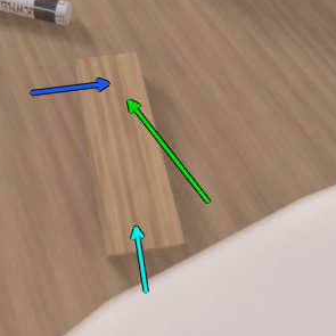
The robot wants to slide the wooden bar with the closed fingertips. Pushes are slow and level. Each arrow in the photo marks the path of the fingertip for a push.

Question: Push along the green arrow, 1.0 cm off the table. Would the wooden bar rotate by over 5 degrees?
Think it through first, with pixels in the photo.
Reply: The push goes from (208, 201) to (129, 101).
In the photo, it goes mostly up.
The center of mass is at (122, 146).
The push's line passes right of the center of mass.
Pushing up, right of the center of mass, turns it counterclockwise.
Answer: Yes
